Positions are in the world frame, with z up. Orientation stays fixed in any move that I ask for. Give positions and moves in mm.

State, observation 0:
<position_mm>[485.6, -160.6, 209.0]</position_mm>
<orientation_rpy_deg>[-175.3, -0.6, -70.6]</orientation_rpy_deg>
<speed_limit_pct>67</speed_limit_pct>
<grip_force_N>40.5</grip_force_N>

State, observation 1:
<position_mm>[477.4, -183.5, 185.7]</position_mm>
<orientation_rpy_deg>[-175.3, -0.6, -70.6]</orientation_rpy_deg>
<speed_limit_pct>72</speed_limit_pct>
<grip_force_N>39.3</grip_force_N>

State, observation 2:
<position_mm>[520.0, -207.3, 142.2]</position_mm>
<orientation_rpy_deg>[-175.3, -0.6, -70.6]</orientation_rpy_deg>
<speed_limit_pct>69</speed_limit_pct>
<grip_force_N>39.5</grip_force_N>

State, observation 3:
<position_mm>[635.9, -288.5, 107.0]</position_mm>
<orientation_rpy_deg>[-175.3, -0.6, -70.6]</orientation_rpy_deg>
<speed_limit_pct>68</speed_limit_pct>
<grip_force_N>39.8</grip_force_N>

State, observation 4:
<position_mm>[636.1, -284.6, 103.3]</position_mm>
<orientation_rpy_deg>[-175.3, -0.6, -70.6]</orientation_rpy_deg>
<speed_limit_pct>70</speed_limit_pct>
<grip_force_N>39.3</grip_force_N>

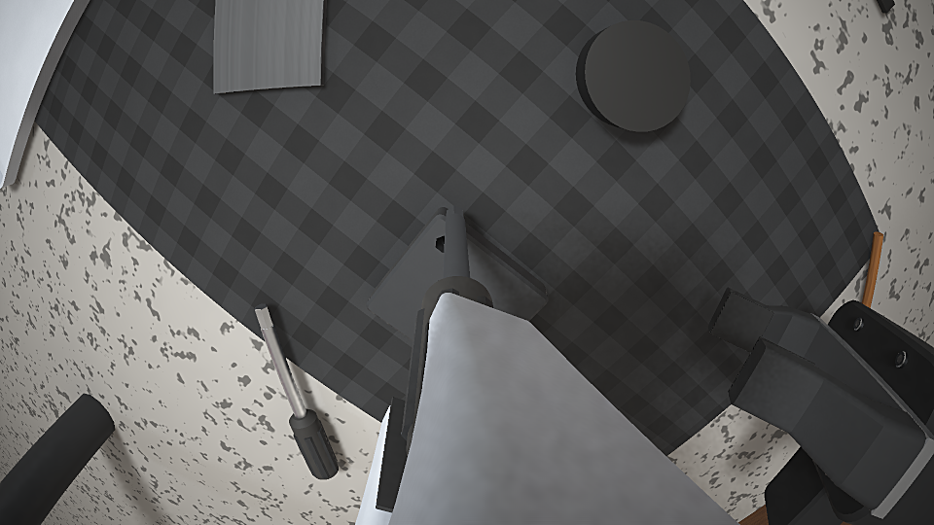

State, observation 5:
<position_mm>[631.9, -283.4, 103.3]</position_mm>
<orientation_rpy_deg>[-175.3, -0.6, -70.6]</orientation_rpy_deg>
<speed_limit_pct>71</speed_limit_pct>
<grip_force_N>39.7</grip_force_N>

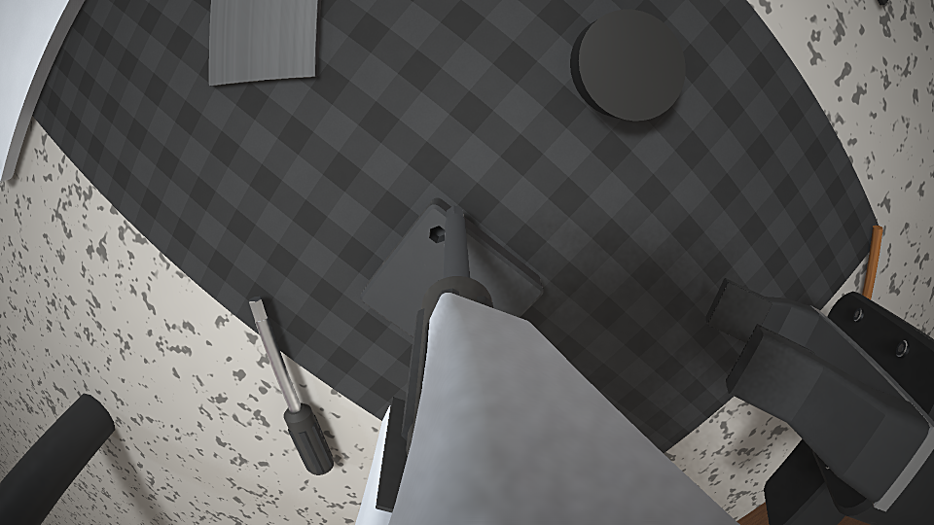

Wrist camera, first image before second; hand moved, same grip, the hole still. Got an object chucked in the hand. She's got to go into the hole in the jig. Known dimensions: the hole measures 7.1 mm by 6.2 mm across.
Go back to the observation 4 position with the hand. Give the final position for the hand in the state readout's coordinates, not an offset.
[636.1, -284.6, 103.3]

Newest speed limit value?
71%

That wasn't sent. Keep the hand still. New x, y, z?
[631.9, -283.4, 103.3]
